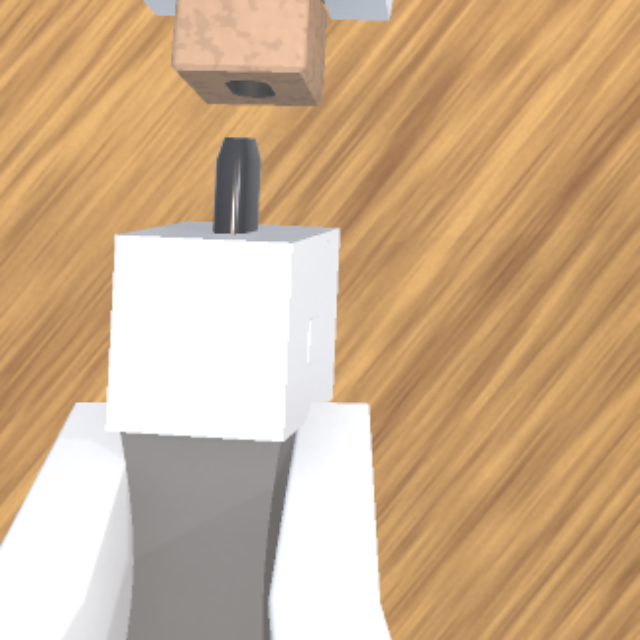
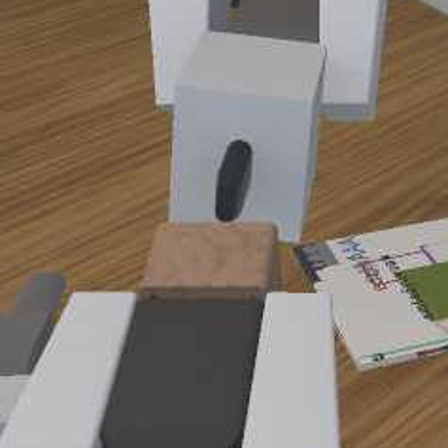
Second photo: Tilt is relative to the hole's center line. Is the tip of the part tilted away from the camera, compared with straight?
No

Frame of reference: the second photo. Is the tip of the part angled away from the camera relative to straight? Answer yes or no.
no

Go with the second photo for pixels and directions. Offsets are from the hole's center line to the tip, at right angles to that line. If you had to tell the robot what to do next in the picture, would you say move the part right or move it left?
I'd say move it right.

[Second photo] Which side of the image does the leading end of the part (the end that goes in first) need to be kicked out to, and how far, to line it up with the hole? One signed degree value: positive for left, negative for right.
-3°

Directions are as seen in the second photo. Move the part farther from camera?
Yes

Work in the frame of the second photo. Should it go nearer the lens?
No

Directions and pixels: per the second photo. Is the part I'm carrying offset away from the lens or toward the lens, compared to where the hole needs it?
It's offset toward the lens.
